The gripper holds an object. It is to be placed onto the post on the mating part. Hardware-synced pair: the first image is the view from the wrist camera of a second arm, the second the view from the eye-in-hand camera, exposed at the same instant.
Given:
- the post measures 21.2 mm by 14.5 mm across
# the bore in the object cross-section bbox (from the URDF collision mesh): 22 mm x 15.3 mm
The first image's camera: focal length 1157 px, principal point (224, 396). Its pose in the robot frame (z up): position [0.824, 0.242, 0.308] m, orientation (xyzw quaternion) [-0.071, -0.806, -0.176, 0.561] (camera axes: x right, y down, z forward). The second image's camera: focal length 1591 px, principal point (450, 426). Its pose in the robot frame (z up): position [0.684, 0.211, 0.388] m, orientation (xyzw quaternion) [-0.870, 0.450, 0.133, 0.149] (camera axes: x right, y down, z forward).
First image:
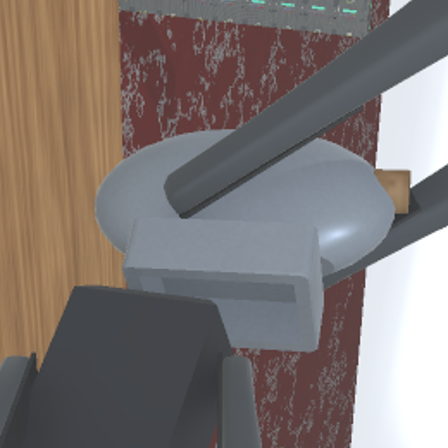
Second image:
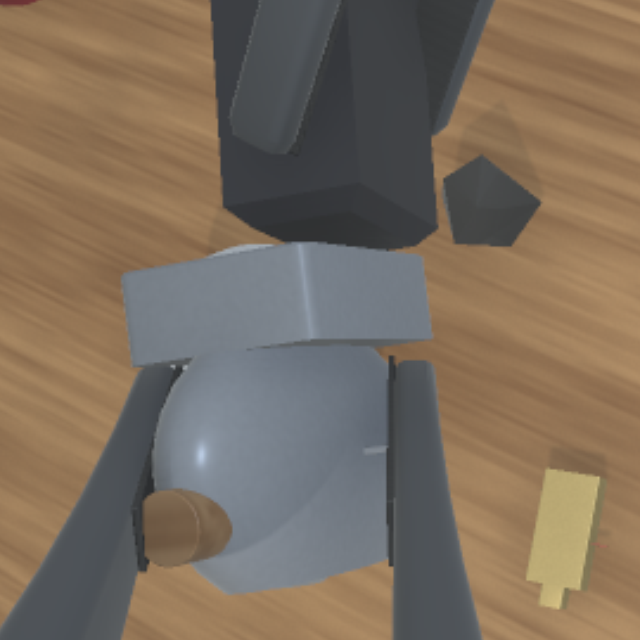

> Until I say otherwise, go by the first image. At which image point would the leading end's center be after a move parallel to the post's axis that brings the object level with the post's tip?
(215, 332)
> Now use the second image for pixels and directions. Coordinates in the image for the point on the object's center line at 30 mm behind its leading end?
(316, 568)
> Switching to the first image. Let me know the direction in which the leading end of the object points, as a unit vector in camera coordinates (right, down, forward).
[-0.15, 0.86, -0.48]
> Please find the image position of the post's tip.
(161, 313)
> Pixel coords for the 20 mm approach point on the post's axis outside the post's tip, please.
(201, 205)
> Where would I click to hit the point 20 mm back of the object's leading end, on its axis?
(242, 203)
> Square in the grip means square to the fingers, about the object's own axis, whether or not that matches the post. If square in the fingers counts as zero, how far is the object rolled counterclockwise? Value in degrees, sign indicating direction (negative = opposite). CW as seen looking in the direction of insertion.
24.3
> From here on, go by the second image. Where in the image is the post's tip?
(336, 237)
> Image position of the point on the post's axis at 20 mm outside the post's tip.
(350, 432)
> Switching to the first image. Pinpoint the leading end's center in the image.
(222, 311)
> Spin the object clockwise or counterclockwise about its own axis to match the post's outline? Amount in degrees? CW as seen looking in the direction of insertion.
clockwise, 3.9°
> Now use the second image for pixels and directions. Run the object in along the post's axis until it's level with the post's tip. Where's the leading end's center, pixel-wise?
(276, 226)
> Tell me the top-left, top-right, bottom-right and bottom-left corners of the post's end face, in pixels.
(252, 228), (350, 211), (415, 246), (325, 260)
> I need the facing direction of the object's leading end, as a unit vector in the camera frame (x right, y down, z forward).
[-0.12, -0.99, 0.00]
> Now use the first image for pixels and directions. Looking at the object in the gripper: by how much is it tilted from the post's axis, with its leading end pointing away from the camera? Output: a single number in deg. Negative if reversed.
-2.9
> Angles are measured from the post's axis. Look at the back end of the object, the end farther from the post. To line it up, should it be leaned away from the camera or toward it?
Toward it
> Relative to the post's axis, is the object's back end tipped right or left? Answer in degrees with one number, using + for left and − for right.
7.0
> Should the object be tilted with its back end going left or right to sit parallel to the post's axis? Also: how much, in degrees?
right, 7.0°
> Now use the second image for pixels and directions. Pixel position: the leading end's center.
(278, 263)
